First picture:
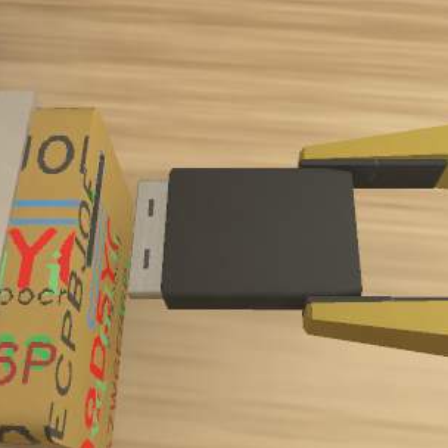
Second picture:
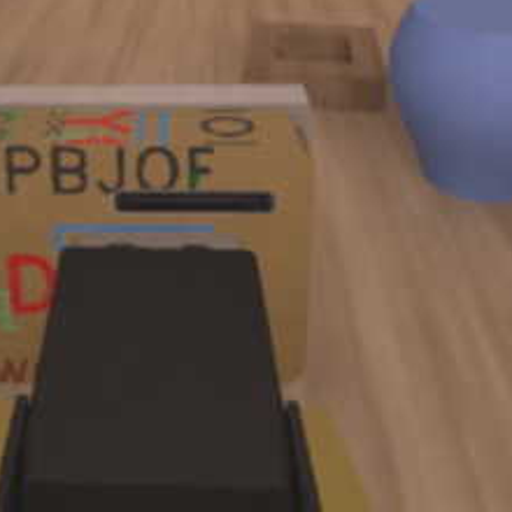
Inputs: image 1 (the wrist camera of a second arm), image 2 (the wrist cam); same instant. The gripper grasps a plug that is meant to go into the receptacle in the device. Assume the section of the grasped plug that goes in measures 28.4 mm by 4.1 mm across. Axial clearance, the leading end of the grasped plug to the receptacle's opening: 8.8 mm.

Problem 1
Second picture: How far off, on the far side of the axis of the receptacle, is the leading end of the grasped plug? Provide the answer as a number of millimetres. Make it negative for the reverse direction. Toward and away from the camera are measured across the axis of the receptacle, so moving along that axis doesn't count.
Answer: 2.1
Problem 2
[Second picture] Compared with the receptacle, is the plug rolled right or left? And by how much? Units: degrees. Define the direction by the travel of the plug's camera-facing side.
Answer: 1° right
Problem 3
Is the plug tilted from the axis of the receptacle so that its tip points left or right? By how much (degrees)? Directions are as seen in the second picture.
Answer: 0°
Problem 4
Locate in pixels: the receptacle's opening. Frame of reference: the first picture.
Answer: [95, 206]
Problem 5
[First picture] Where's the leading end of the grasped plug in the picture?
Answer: [134, 236]
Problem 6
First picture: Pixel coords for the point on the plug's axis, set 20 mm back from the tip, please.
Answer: [224, 237]
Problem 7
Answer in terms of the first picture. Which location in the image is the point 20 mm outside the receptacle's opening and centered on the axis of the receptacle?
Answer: [185, 206]
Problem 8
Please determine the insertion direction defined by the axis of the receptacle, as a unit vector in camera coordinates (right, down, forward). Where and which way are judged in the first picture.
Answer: [-1.00, 0.00, 0.03]
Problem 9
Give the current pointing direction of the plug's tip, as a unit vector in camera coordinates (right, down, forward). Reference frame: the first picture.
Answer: [-1.00, 0.00, 0.03]
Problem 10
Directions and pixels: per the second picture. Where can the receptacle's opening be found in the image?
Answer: [193, 202]
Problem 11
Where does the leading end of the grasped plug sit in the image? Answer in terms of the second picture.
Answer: [158, 243]
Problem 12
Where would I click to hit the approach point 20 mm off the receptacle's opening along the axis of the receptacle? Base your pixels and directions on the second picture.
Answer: [199, 276]
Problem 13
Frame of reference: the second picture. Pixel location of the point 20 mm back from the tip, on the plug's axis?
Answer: [157, 330]
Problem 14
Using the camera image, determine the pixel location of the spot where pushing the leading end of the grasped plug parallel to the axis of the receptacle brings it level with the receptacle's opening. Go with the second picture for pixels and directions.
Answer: [158, 213]
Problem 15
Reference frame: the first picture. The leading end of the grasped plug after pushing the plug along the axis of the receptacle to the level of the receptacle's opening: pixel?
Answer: [94, 236]
